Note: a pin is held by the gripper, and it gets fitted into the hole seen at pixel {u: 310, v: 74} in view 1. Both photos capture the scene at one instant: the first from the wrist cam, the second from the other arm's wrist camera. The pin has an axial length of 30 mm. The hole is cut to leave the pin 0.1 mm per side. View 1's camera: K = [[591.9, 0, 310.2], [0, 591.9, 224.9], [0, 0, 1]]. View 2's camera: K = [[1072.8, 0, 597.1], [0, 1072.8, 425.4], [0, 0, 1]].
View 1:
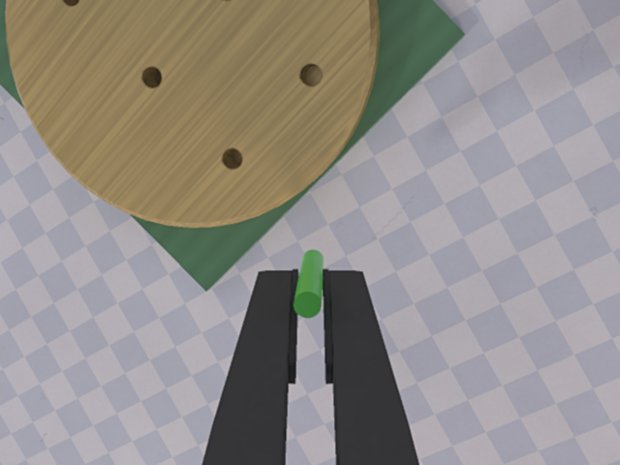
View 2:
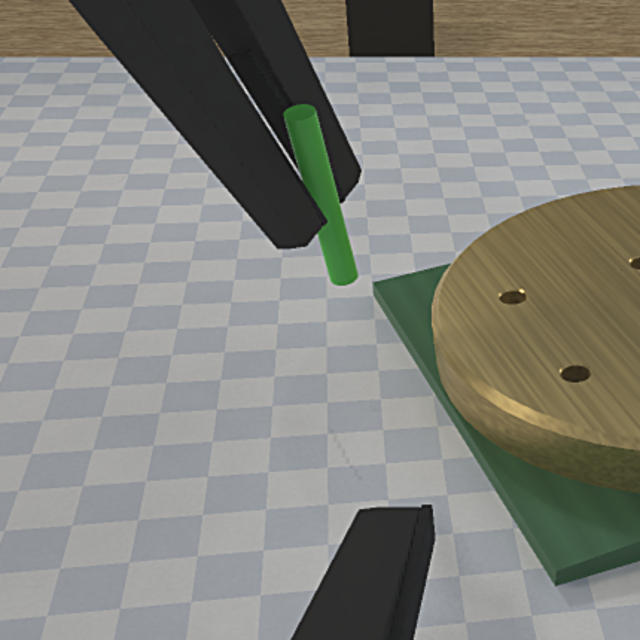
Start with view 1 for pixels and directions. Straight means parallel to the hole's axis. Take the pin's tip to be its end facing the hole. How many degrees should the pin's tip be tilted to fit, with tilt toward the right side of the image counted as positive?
7.8°
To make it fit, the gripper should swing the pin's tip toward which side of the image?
Right
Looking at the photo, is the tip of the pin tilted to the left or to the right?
To the left.
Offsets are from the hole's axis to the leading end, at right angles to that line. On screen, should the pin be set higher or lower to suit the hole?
higher
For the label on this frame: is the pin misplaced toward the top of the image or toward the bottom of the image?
Bottom
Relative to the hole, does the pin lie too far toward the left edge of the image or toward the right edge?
It lies too far toward the right edge.
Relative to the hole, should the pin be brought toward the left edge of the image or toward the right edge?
It should be brought toward the left edge.
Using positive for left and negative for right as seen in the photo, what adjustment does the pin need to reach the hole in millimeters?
+3 mm
